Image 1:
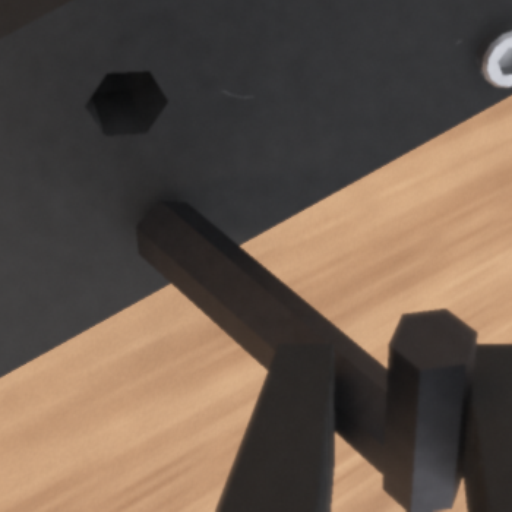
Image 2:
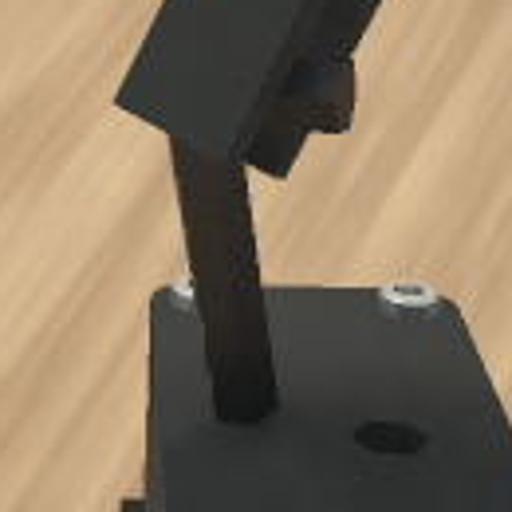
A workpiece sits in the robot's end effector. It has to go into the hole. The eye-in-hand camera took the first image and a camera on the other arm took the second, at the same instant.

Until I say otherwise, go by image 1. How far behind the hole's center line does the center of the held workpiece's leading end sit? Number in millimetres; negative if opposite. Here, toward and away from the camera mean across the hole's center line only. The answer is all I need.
13.9

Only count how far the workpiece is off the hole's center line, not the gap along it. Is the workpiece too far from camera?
Yes

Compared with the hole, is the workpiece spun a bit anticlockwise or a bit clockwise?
clockwise

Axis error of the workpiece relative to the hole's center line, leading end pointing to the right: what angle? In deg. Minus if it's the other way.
-20.8

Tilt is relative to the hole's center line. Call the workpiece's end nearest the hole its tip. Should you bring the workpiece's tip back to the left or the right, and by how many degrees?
The right, 20.8°

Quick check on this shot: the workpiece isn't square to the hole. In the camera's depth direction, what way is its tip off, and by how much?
Toward the camera, 6.8°

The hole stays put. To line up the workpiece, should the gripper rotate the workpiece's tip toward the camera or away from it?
Rotate the tip 6.8° away from the camera.
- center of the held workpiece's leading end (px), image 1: x=160, y=225
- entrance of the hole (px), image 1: x=127, y=103
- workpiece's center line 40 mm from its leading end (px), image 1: x=442, y=470
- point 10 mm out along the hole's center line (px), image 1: x=149, y=161
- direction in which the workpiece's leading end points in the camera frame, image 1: [-0.67, -0.46, 0.58]
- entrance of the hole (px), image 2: x=391, y=437
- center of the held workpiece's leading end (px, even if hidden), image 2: x=245, y=405
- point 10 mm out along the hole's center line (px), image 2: x=397, y=337
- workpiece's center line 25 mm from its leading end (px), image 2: x=213, y=200
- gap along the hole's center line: 1.2 mm
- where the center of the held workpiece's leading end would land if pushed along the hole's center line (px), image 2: x=244, y=416
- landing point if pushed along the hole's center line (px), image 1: x=157, y=219

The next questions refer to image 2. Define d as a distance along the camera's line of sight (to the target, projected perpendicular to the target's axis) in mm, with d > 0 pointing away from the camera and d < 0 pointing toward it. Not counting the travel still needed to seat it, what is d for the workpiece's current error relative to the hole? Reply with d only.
1.9
